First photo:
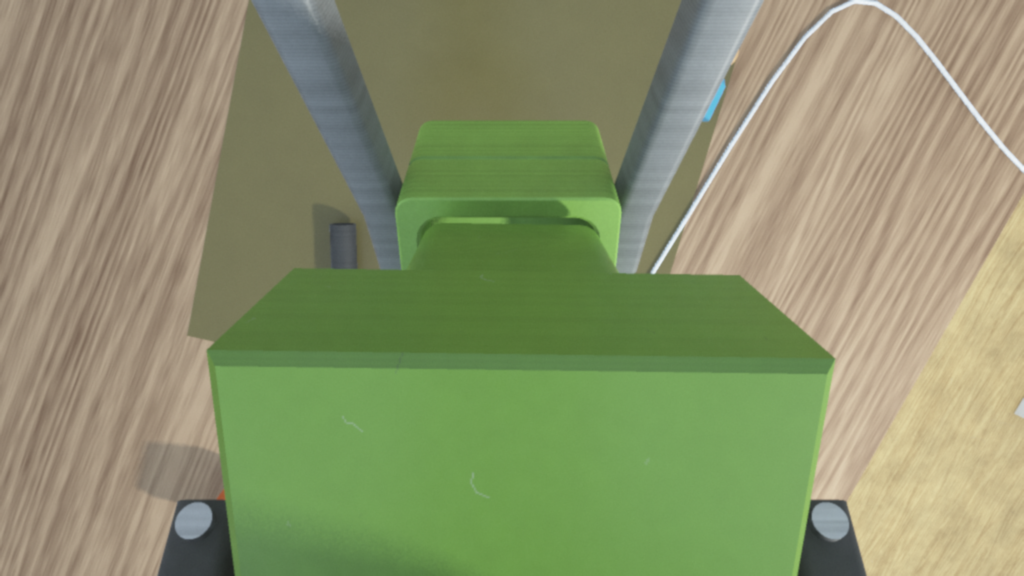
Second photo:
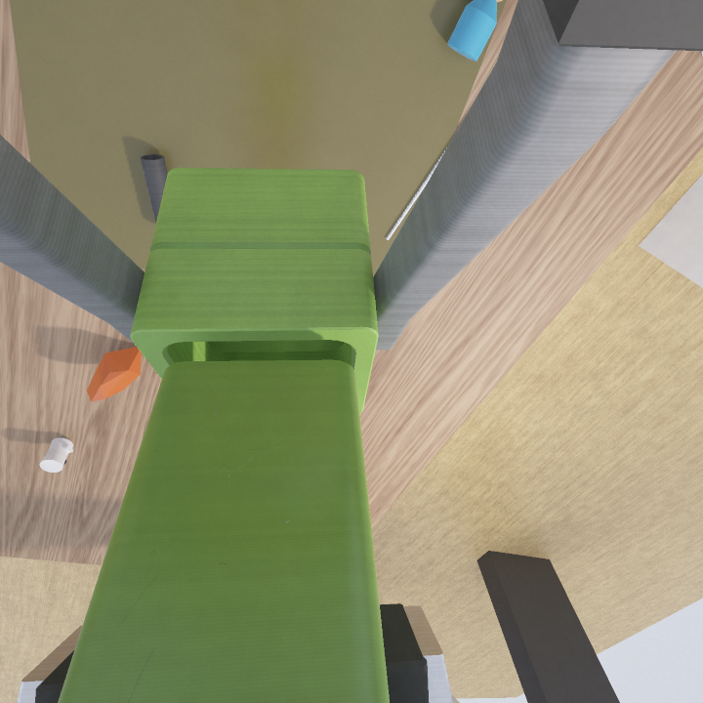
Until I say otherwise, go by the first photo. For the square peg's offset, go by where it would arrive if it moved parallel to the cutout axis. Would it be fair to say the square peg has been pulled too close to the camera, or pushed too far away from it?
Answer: pulled

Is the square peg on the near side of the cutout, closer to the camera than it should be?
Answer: Yes

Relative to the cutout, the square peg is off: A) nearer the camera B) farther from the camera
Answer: A

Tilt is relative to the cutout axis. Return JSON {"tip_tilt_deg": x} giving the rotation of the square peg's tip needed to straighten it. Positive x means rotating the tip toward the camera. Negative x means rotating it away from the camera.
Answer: {"tip_tilt_deg": 17}

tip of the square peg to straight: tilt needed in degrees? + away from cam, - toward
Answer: -17°
